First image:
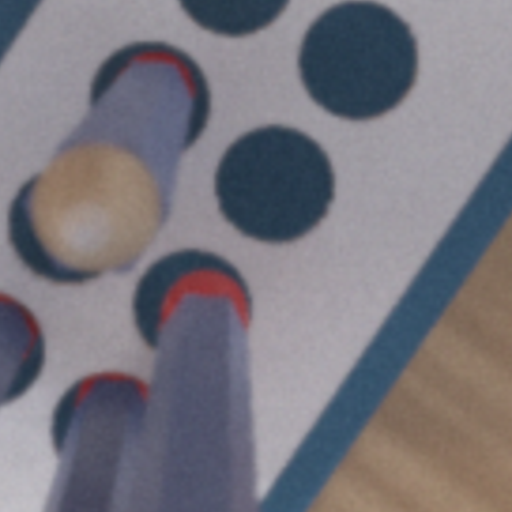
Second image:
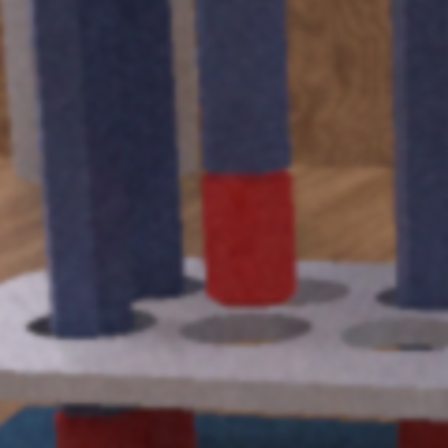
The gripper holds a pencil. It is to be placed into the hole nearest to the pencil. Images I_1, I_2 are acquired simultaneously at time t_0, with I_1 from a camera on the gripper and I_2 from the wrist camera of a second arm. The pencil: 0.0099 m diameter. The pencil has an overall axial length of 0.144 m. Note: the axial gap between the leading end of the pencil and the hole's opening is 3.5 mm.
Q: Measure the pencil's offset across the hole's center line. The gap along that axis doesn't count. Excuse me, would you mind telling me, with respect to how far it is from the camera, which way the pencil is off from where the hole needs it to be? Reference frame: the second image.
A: Too near the camera
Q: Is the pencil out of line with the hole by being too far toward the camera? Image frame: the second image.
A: Yes
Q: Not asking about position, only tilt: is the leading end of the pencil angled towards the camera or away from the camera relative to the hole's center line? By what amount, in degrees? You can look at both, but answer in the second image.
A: 0°
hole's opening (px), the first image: (191, 308)
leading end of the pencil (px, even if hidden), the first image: (205, 311)
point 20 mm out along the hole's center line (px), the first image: (189, 338)
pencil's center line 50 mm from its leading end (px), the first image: (200, 400)
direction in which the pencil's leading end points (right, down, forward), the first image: [-0.03, -0.13, 0.99]
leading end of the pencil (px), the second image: (251, 300)
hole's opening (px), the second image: (246, 328)
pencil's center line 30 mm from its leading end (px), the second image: (239, 18)
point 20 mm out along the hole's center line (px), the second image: (238, 146)
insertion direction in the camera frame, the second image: [0.02, 0.96, 0.28]
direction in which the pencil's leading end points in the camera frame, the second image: [0.02, 0.96, 0.28]
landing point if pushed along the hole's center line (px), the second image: (253, 331)
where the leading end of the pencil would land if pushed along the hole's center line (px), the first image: (205, 306)
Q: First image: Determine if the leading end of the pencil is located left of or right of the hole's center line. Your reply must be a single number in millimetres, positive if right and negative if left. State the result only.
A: 1.7
